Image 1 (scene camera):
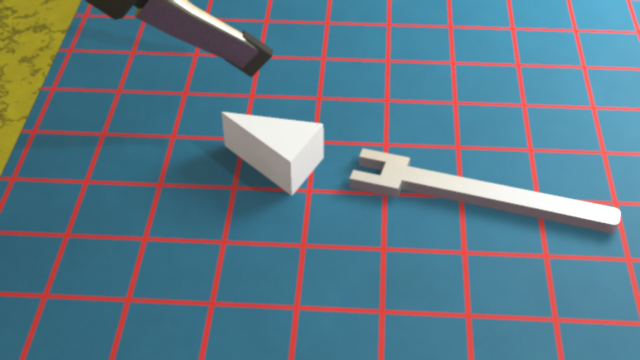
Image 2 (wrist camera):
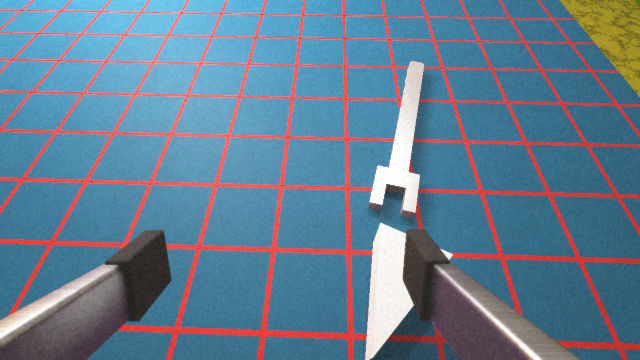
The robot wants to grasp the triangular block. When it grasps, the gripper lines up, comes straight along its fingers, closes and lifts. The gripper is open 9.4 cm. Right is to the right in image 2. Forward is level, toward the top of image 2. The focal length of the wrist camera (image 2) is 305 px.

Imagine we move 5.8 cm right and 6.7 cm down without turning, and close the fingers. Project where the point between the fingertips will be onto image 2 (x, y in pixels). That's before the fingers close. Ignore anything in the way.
(396, 297)

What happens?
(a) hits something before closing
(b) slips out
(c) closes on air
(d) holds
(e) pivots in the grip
d
